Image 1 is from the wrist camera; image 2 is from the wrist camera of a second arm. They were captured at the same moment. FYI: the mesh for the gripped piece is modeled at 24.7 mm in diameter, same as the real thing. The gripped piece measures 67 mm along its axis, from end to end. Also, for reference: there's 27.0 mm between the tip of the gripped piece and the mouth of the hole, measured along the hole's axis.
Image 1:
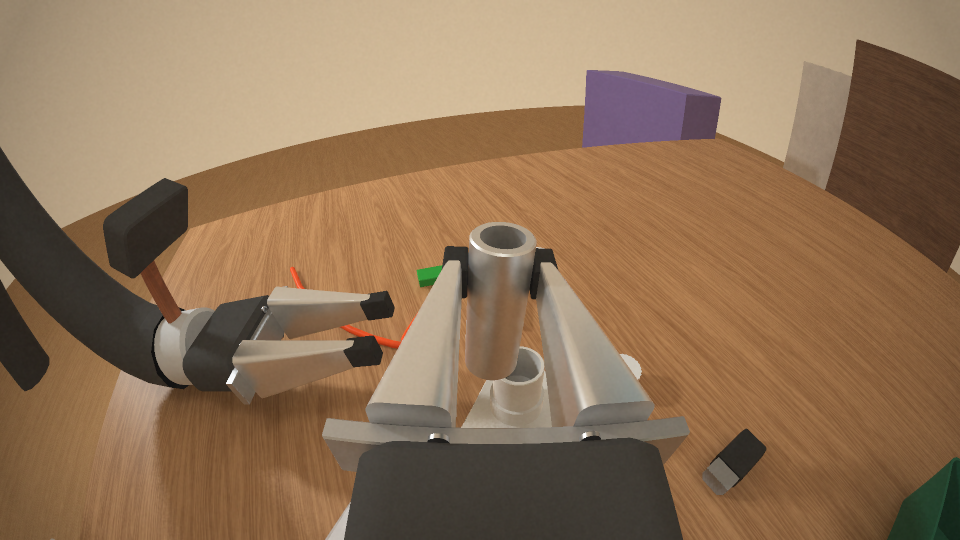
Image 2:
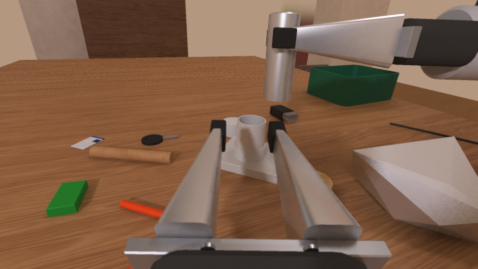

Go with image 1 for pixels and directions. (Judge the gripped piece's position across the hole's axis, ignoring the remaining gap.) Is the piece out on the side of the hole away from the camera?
No
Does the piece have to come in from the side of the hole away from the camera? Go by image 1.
No
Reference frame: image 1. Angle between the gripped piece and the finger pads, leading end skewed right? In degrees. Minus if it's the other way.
-1
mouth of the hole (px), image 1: x=518, y=364
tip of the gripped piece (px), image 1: x=490, y=360
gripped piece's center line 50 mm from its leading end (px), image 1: x=499, y=275
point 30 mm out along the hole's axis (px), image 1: x=521, y=326
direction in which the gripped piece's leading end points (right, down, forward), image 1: [-0.05, 0.82, 0.58]
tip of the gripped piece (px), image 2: x=276, y=98
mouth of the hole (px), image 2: x=251, y=119
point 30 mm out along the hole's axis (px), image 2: x=253, y=90
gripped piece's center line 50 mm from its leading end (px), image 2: x=282, y=37
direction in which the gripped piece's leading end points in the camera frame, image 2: [-0.03, 0.93, 0.35]
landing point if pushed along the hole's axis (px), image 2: x=273, y=126
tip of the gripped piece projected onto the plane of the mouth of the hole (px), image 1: x=491, y=393
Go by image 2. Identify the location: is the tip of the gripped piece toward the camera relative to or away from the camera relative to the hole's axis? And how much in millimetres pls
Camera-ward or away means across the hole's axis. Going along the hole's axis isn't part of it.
toward, 12.8 mm
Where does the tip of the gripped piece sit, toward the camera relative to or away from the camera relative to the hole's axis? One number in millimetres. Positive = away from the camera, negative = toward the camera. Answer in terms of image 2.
-12.8
